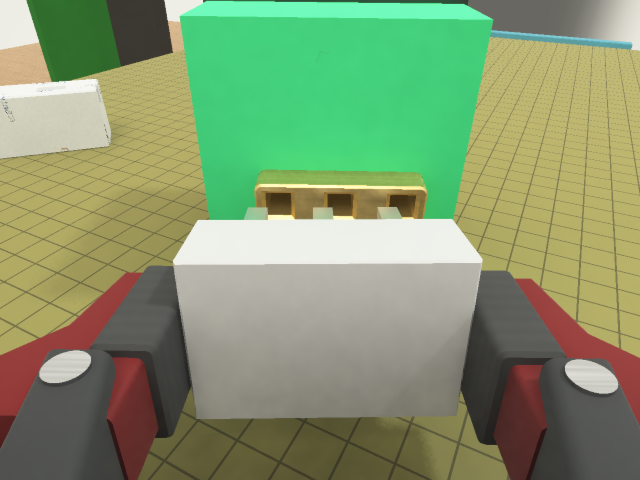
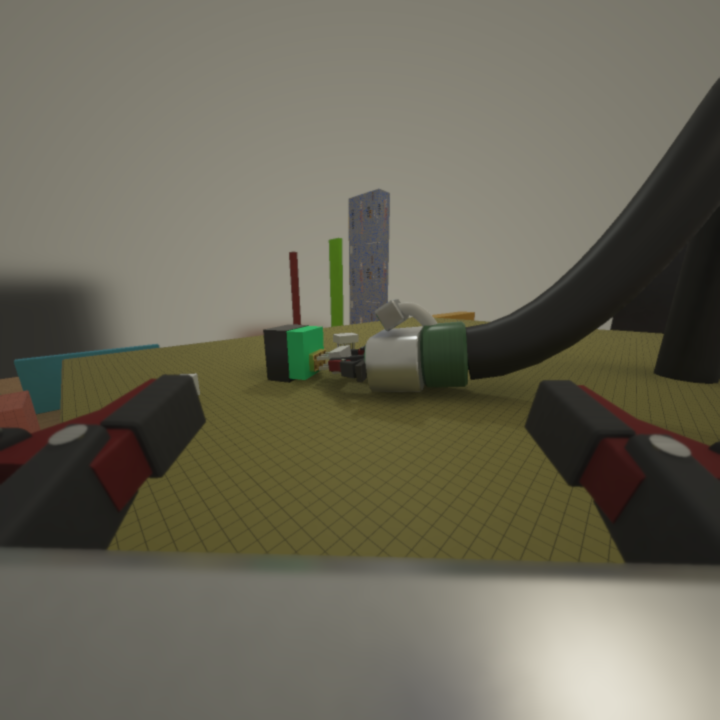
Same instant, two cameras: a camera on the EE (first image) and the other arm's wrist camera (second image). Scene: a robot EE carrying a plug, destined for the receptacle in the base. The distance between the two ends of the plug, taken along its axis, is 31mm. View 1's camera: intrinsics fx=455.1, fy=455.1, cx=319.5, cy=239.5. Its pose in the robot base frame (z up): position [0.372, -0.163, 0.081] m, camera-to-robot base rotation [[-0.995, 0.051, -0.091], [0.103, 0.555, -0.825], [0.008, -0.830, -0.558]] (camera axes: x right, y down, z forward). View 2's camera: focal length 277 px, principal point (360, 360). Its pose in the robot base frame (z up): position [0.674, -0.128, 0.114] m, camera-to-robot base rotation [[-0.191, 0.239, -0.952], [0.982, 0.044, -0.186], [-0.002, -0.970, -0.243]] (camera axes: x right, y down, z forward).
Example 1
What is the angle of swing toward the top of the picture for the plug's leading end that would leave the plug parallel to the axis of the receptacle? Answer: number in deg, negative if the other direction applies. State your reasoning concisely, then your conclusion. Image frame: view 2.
Leading end at (322, 361)
10 mm back along its center line: (330, 360)
If it were straight, that would be at (330, 361)
The difference has a component of 1.4 px toward the top of the picture
At about 0.83 px/mm, that's 1.4 / 0.83 = 1.7 mm
Its tail end leans asin(1.7 / 10) = 10° that way, so its leading end points toward the bottom of the picture
=> 10

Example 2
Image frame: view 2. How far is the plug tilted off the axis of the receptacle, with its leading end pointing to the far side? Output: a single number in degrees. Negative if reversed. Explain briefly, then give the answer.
If it were straight, the plug would be seen about 65° from end-on
It's seen about 65° from end-on
Its tail end leans 65 - 65 = 0°
=> 0

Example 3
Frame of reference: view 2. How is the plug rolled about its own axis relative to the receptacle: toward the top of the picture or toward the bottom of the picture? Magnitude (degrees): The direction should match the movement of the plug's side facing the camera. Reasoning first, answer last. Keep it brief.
Across its leading end, its midline runs from (321, 354) to (323, 367)
Matched to the receptacle, that would run from (321, 354) to (323, 367)
So it's rolled about 0°
=> 0 degrees

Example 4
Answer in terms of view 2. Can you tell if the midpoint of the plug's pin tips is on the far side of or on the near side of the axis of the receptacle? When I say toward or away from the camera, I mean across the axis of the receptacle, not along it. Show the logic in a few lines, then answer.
View 2: leading end at (322, 361), receptacle at (320, 360)
View 1: leading end at (322, 245), receptacle at (339, 233)
Let g be the gap along the axis, d the offset away from view 2's camera, and s the offset downward in view 2
s ≈ 0.8 mm
In view 2 it looks 2.7 mm out along the axis: 0.9 g + 0.43 d = 2.7
In view 1 it looks -3.3 mm across the axis (right is positive): 0.95 d - 0.32 s = -3.3
Solving: g = 4.5 mm, d = -3.2 mm
=> near side
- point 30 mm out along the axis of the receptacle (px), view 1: (342, 345)
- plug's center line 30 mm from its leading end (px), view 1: (327, 341)
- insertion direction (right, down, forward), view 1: [0.02, -0.56, 0.83]
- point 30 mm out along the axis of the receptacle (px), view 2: (343, 362)
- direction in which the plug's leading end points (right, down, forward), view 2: [-0.95, 0.10, 0.30]
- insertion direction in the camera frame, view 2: [-0.95, -0.07, 0.30]
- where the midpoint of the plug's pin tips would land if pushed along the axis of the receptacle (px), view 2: (319, 360)
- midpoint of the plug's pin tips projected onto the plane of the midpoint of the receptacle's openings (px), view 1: (322, 232)

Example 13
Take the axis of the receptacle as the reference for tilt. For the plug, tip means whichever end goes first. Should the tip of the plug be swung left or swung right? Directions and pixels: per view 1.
It should be swung right.

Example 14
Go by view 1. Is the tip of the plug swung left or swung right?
It's swung left.
